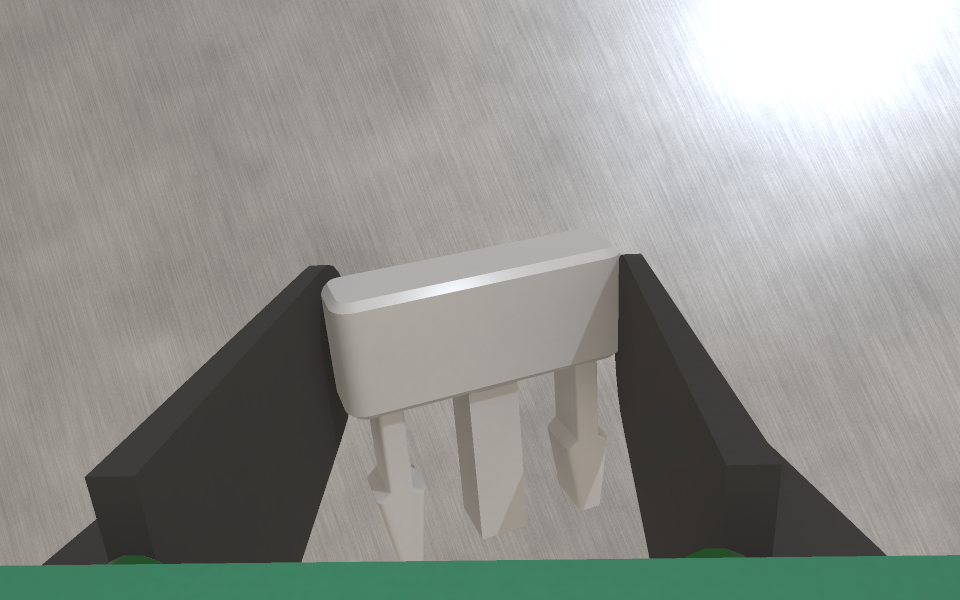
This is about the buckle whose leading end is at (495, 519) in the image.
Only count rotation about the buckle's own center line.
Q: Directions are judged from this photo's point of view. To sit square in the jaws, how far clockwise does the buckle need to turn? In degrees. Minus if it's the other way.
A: 23
